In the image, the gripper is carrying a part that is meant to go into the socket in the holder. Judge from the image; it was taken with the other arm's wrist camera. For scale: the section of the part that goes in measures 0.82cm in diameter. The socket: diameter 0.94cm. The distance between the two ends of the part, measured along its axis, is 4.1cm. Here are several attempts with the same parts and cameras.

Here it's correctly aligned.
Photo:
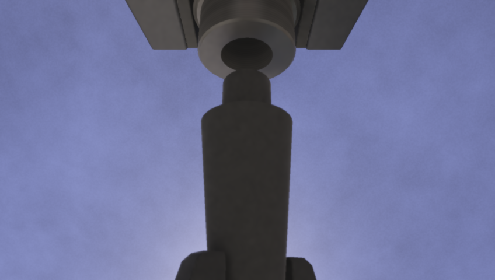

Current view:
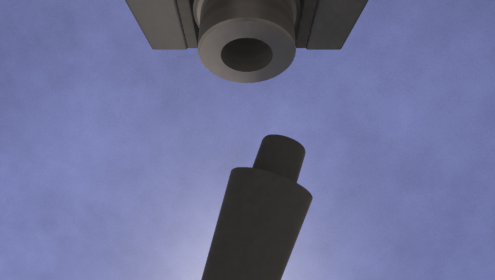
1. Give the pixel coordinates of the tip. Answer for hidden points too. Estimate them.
(284, 145)
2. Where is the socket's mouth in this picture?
(246, 56)
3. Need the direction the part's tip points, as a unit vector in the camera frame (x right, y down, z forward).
[0.33, -0.86, 0.39]

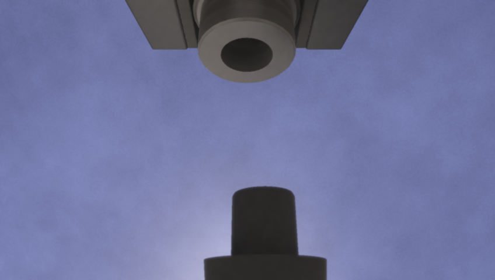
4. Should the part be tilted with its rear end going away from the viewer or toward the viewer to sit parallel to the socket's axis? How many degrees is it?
0°
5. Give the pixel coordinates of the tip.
(263, 194)
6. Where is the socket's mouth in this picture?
(246, 56)
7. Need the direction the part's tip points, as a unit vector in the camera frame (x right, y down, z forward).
[0.00, -0.90, 0.43]

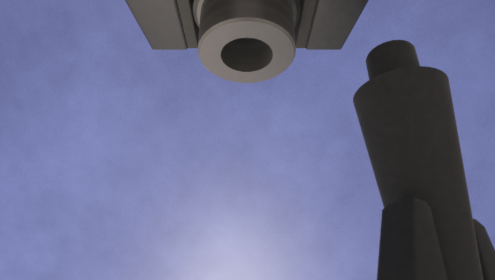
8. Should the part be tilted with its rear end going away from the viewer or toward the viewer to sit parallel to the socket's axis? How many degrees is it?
0°
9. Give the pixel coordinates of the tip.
(389, 55)
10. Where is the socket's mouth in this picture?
(246, 56)
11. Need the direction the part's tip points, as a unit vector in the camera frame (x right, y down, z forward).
[0.00, -0.90, 0.43]
